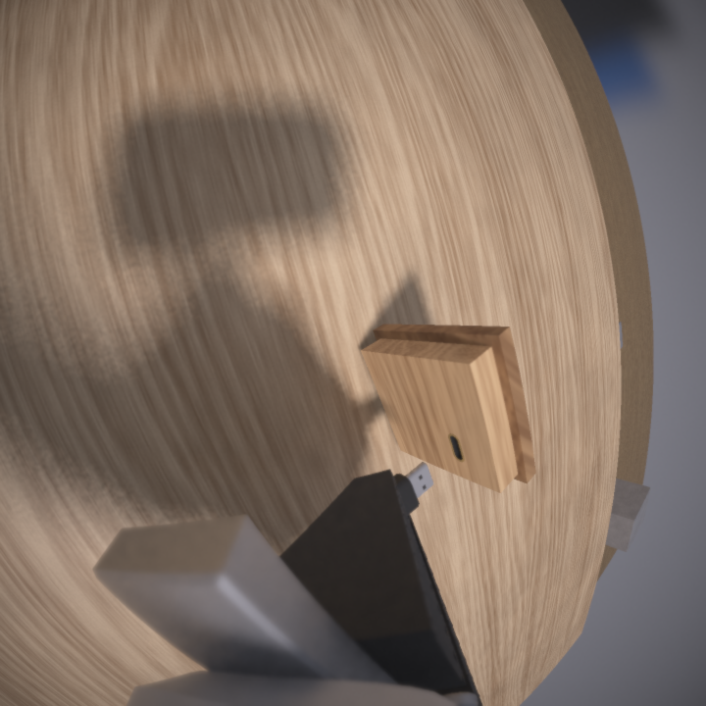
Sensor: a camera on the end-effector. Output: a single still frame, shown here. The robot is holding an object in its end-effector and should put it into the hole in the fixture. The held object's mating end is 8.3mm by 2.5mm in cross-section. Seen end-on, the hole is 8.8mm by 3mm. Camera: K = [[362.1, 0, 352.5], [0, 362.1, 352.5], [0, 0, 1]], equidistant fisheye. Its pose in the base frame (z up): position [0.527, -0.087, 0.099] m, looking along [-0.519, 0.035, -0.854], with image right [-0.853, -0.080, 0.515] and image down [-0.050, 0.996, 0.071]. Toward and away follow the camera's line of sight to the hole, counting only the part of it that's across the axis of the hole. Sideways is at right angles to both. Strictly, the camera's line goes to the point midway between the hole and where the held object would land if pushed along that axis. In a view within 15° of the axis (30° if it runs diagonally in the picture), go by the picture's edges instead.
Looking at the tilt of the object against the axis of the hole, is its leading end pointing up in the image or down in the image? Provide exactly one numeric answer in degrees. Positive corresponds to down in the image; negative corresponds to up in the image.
0

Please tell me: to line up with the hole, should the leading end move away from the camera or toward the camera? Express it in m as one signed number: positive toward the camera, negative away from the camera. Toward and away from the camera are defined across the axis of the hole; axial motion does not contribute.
0.0000

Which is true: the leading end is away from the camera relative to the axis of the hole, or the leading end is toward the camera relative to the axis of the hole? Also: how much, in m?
0.0000 m

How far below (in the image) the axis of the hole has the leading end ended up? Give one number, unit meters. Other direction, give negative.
0.0000

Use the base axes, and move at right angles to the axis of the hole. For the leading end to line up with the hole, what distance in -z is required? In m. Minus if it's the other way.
0.0000

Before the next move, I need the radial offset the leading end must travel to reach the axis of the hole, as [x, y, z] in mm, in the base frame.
[0.0, 0.0, 0.0]

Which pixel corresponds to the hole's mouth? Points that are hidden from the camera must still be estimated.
(456, 448)

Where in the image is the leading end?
(428, 473)

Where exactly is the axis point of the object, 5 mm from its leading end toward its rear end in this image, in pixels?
(414, 484)

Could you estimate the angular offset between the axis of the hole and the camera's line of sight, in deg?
60°
